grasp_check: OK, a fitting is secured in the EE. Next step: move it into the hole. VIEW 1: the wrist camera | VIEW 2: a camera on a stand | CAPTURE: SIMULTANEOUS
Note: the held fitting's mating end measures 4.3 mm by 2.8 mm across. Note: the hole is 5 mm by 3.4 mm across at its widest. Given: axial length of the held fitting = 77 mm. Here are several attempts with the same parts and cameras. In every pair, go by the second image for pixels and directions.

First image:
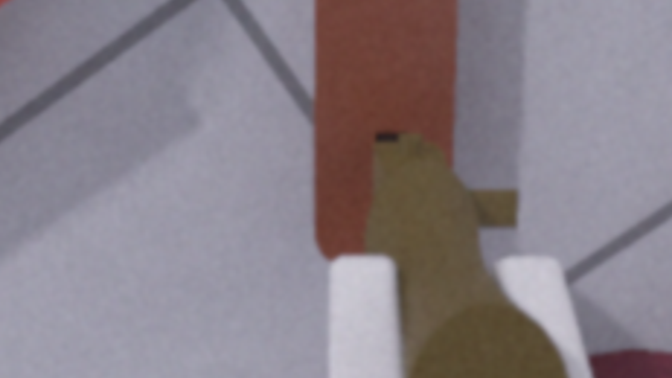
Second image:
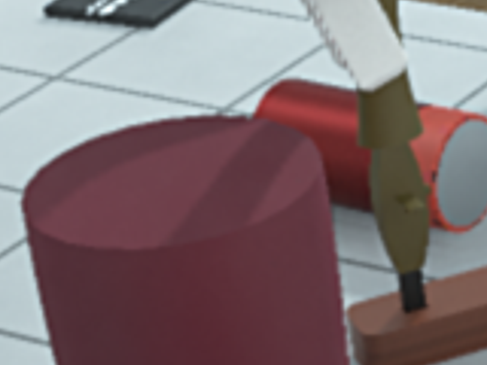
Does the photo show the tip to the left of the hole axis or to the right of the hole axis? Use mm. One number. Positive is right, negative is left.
0.0

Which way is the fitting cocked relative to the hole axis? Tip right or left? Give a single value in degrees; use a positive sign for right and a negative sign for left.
0

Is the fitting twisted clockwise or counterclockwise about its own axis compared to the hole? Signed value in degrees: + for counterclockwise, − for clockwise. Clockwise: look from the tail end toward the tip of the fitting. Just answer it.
0

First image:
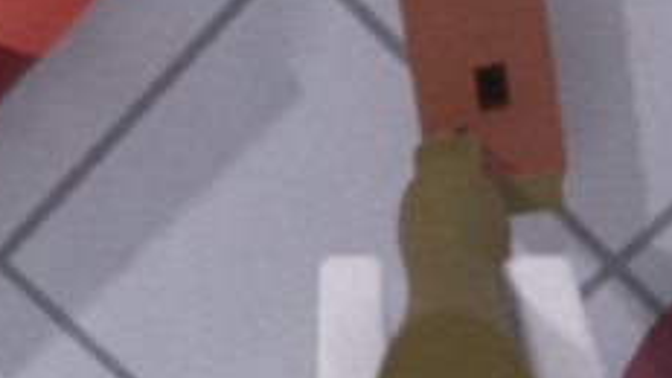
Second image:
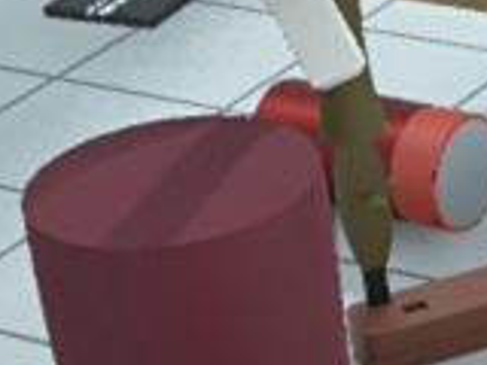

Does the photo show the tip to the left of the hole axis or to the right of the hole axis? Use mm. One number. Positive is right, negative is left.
-6.8

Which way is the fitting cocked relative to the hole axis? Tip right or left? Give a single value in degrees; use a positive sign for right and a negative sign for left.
0

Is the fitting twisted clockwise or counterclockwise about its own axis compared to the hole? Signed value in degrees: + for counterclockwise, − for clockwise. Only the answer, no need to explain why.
-1

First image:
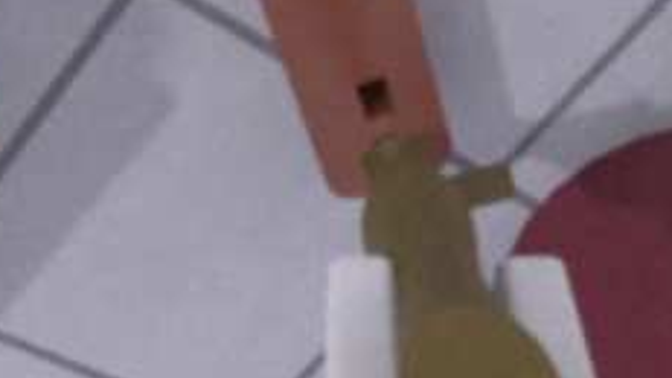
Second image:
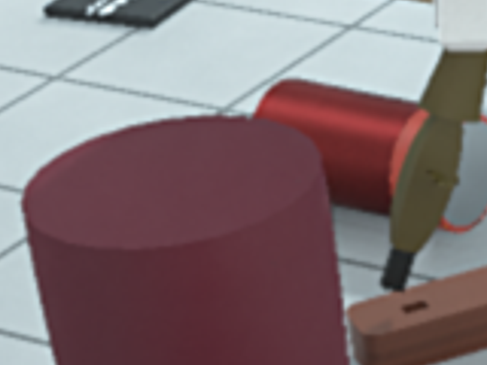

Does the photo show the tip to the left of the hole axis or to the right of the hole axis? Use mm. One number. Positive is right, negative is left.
-3.9

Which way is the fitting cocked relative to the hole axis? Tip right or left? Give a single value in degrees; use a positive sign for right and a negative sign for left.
-25

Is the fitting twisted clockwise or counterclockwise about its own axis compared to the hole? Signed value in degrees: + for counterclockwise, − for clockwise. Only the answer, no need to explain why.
-2

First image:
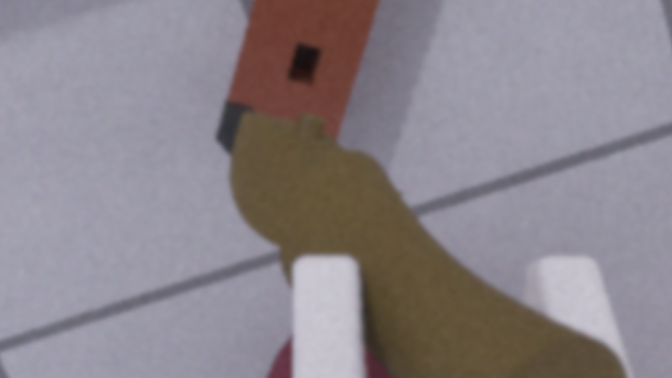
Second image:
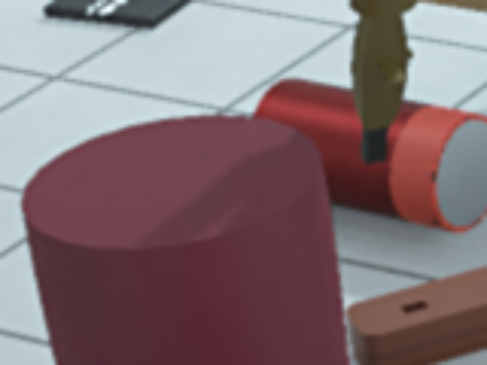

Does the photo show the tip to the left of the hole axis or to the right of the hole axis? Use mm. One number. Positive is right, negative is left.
-3.8

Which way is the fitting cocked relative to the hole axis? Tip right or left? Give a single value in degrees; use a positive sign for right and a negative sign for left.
-9

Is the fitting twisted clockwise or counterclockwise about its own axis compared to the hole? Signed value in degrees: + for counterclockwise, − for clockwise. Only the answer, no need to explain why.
0
